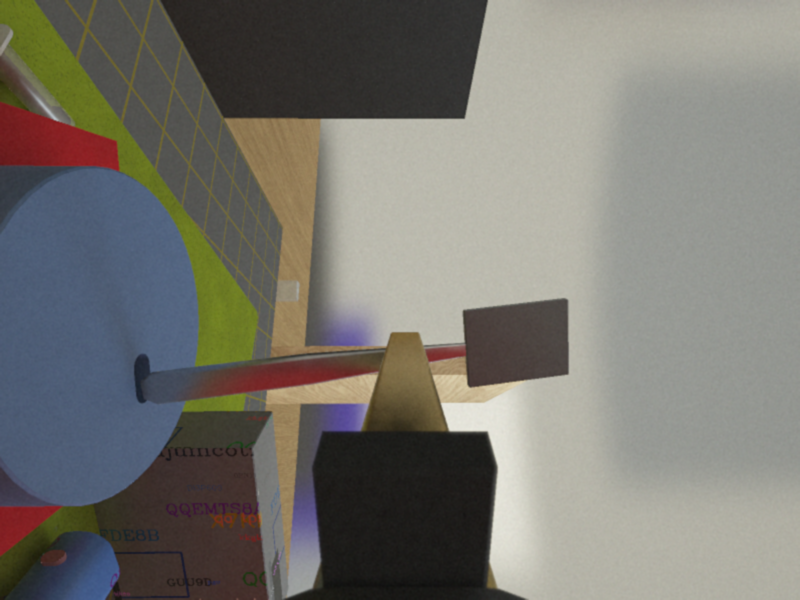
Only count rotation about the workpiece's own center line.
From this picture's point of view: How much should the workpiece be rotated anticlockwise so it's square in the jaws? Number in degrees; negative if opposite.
8
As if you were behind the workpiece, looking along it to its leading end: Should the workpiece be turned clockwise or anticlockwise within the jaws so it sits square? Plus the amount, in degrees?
8° anticlockwise
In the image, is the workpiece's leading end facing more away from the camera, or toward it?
Away
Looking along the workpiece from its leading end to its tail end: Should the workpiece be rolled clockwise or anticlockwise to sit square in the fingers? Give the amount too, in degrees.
8° clockwise
